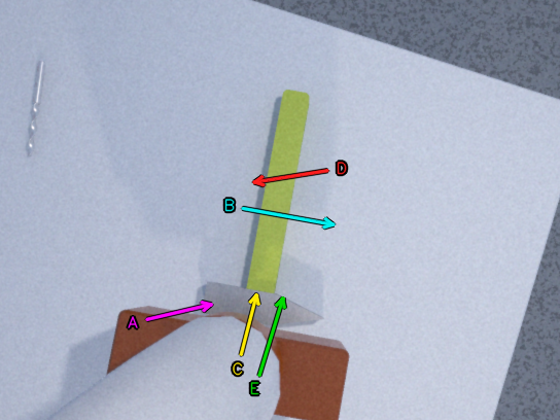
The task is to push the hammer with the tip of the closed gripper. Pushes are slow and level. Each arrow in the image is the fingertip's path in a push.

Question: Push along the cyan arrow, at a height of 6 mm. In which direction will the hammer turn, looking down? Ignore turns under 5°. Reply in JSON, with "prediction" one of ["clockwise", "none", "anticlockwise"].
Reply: {"prediction": "clockwise"}
